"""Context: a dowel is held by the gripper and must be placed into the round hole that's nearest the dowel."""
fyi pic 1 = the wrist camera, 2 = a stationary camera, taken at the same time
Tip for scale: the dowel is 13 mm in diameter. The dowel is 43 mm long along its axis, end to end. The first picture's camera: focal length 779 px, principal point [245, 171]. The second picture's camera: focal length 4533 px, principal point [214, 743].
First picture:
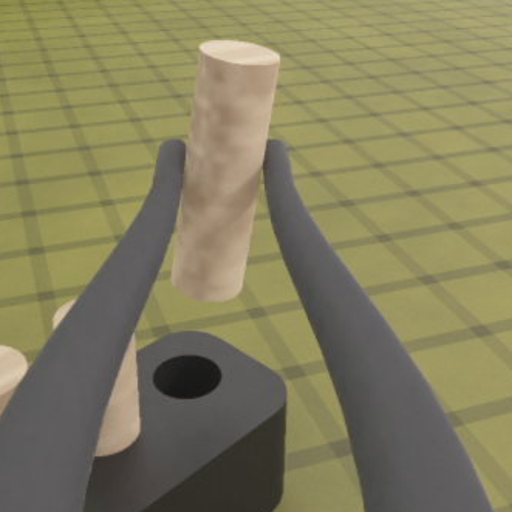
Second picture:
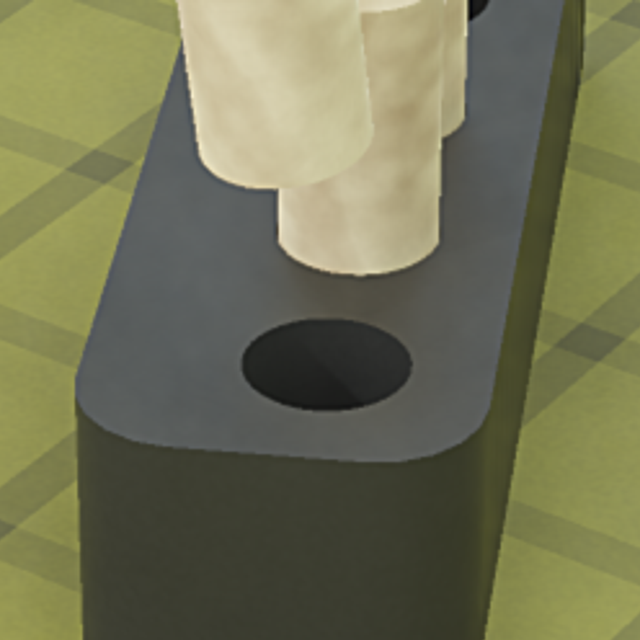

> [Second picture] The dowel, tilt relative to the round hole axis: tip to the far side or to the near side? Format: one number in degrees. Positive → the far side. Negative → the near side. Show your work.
If it were straight, the dowel would be seen about 60° from end-on
It's seen about 56° from end-on
Its tail end leans 60 - 56 = 4° to the near side, so its tip points to the far side
Answer: 4

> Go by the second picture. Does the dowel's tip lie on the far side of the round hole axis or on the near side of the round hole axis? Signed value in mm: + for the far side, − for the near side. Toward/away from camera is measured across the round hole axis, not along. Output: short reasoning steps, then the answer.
The second picture: tip at [285, 137], round hole at [326, 364]
The first picture: tip at [206, 281], round hole at [187, 376]
Let g be the gap along the axis, d the offset away from the second picture's camera, and s the offset to the right in the second picture
s ≈ -3.2 mm
In the second picture it looks 16.7 mm out along the axis: 0.84 g + 0.54 d = 16.7
In the first picture it looks 16.5 mm out along the axis: 0.78 g - 0.47 d + 0.41 s = 16.5
Solving: g = 21.4 mm, d = -2.4 mm
Answer: -2.4
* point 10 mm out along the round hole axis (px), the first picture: [186, 333]
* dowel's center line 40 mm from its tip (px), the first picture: [237, 70]
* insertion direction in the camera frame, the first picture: [-0.01, 0.91, 0.41]
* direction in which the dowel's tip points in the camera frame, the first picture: [-0.14, 0.90, 0.41]
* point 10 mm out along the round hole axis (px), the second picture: [327, 253]
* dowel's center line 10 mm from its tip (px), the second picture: [270, 23]
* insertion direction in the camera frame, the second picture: [0.01, 0.79, 0.61]
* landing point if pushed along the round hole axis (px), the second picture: [285, 380]
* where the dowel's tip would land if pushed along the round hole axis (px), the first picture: [207, 376]
